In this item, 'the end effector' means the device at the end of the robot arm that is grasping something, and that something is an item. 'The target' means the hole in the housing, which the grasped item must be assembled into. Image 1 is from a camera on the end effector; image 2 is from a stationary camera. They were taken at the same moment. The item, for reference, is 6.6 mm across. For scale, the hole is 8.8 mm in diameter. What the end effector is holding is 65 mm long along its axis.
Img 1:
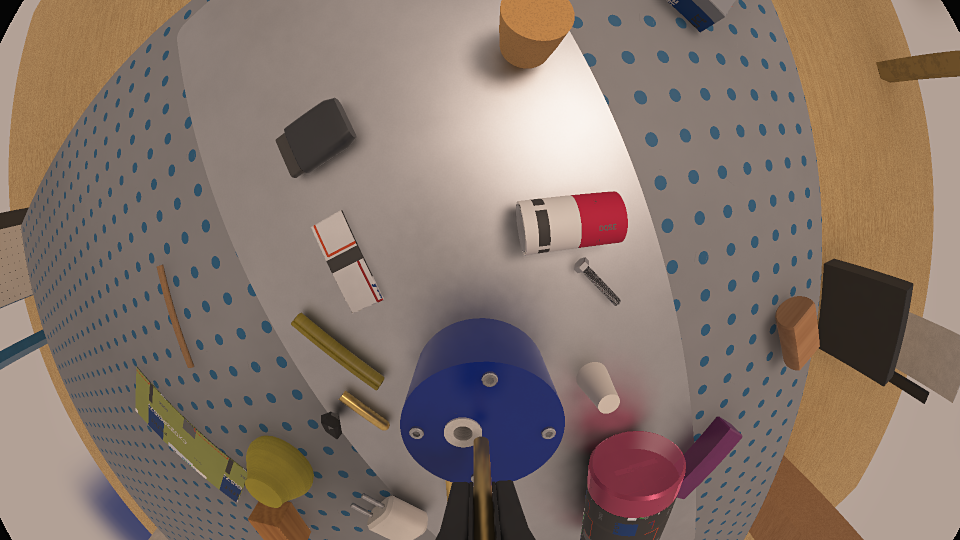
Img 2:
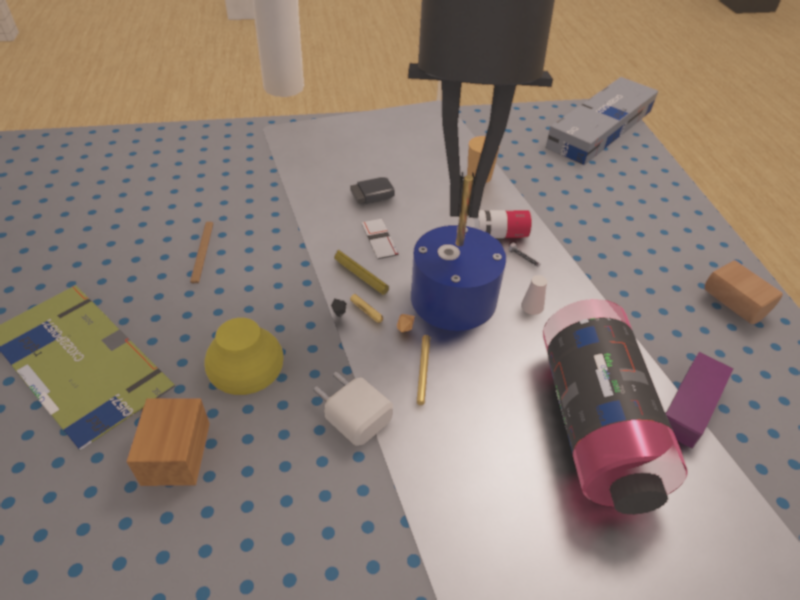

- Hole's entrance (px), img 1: [462, 433]
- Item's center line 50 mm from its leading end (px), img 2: [466, 193]
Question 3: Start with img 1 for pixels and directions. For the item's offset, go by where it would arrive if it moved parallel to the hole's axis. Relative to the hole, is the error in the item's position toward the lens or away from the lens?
Toward the lens
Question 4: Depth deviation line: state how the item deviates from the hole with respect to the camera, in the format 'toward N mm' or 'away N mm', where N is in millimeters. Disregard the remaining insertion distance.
toward 2 mm
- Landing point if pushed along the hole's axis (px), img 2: [458, 251]
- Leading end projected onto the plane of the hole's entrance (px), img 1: [480, 430]
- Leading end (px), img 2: [459, 244]
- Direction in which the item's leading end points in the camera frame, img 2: [-0.03, 0.69, 0.72]
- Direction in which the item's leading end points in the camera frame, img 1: [-0.02, -0.24, 0.97]
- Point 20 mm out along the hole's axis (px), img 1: [461, 464]
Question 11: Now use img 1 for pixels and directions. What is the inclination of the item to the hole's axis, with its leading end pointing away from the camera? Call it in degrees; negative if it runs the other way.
0
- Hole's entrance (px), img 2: [448, 251]
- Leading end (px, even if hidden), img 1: [481, 441]
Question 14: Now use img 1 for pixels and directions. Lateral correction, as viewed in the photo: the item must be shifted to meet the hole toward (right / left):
Left
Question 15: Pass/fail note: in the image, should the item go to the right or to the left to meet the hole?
To the left
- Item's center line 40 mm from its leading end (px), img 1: [483, 514]
